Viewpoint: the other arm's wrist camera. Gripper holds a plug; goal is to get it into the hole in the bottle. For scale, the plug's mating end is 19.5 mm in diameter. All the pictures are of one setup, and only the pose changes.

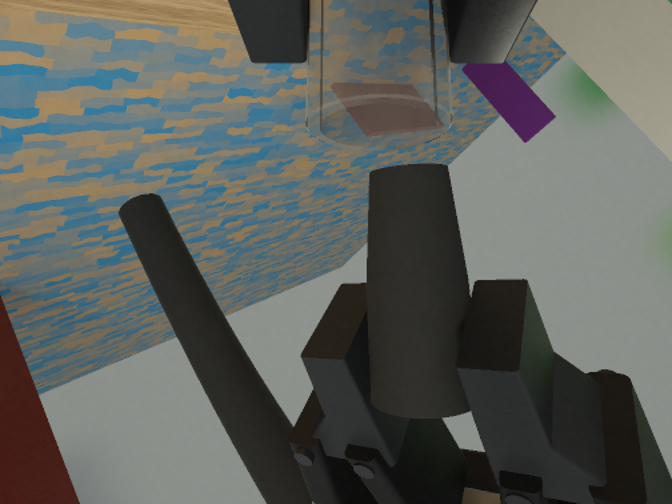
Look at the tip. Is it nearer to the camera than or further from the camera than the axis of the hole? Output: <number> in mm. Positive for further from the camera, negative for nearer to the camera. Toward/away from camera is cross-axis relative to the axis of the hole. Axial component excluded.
14

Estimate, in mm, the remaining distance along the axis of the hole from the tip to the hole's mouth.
4 mm

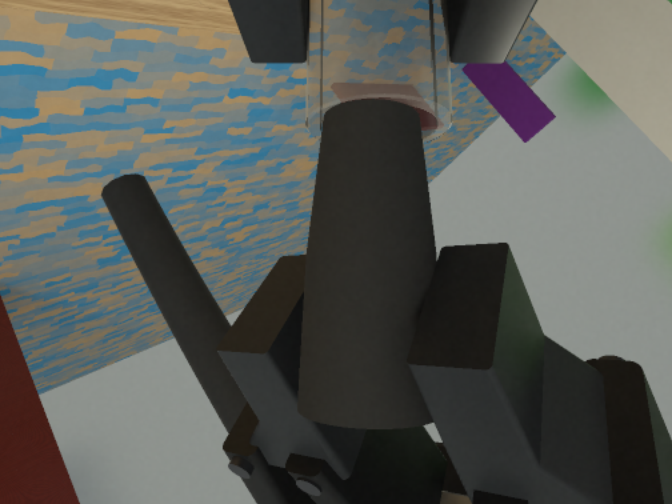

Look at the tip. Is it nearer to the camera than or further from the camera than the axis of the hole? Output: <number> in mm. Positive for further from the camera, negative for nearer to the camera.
-5

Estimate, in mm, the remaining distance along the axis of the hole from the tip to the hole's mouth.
0 mm

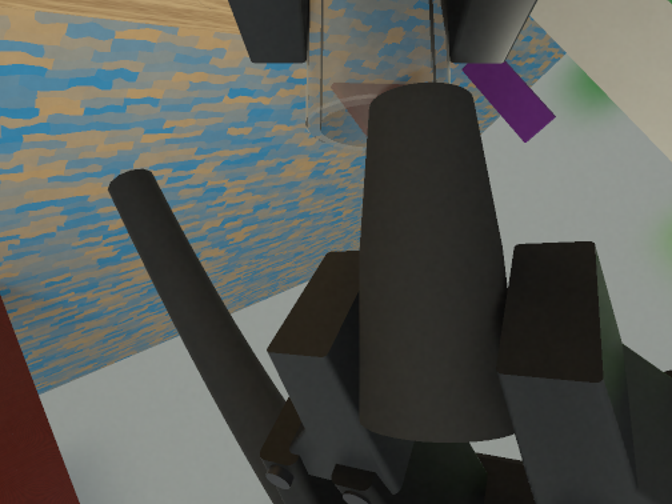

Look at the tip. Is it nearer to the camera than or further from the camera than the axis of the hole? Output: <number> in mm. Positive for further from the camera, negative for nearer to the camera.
-9

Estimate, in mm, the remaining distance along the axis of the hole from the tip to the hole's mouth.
0 mm

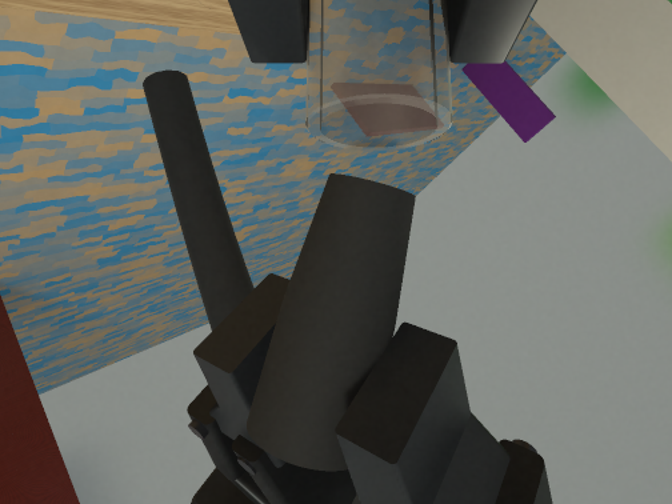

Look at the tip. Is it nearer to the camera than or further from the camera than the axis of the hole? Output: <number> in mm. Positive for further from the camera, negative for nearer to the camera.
3

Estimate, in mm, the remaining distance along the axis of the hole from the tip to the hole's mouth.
9 mm

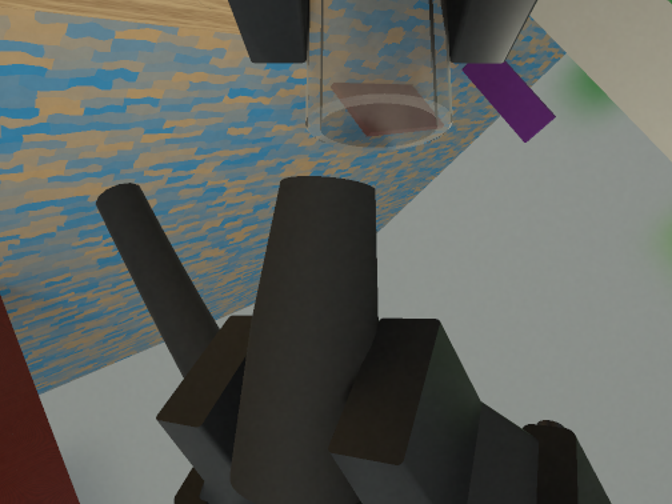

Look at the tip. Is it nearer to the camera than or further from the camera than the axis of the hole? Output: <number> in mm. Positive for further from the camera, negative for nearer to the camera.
-2

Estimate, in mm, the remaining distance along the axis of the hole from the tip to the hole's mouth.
11 mm

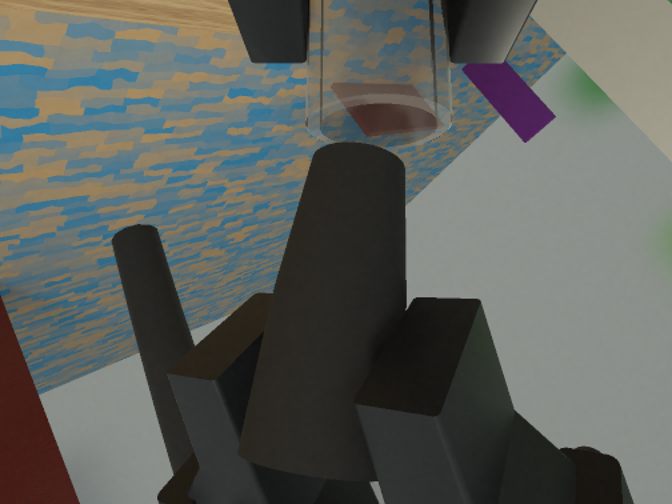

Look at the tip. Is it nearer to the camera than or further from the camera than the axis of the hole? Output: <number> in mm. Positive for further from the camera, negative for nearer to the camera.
-1

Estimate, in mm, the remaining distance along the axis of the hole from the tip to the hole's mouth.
7 mm
